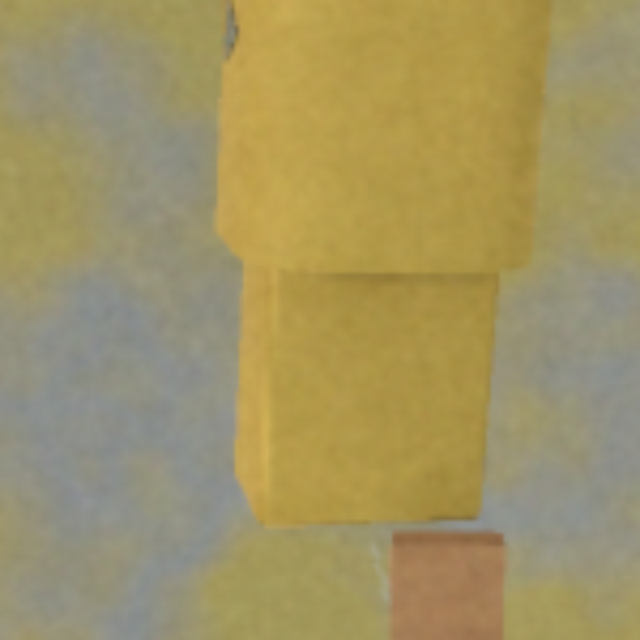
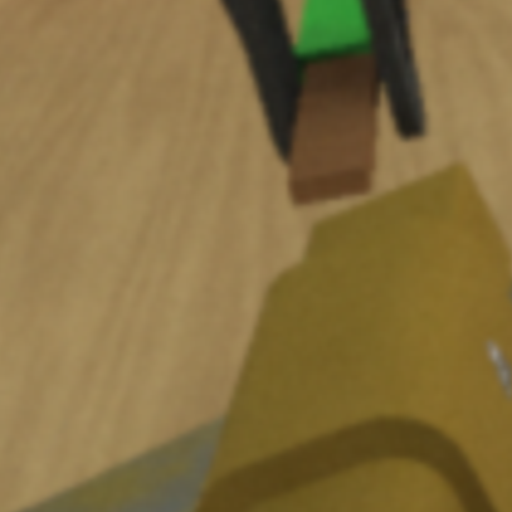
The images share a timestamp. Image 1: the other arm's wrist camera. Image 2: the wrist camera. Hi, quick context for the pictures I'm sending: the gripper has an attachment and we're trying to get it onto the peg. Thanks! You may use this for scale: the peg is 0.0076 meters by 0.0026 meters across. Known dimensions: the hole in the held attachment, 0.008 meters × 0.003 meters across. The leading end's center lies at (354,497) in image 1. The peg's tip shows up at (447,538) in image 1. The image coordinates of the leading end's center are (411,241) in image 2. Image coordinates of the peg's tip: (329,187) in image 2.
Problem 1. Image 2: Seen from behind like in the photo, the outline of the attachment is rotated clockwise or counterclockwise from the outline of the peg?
counterclockwise

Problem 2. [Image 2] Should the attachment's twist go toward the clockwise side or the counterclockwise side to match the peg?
clockwise

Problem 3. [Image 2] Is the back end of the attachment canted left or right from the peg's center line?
Left

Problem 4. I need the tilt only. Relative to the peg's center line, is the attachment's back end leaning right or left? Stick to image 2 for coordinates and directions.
Left

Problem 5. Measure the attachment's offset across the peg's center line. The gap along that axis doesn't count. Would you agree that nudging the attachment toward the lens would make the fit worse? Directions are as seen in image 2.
No

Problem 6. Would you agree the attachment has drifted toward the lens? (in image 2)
No
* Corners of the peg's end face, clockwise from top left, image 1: (391,531), (502,532), (505,545), (391,543)
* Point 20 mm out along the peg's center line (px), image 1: (452,250)
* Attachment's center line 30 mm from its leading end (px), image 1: (379,82)
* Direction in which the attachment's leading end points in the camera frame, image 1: [-0.05, 0.97, 0.23]
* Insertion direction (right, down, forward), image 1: [0.00, 0.98, 0.19]
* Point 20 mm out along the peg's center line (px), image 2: (316,286)
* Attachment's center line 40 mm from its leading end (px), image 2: (372,463)
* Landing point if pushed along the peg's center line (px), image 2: (411,238)
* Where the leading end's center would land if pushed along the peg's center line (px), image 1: (354,506)

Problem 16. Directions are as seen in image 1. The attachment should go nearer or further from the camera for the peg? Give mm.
Nearer, 6.4 mm.
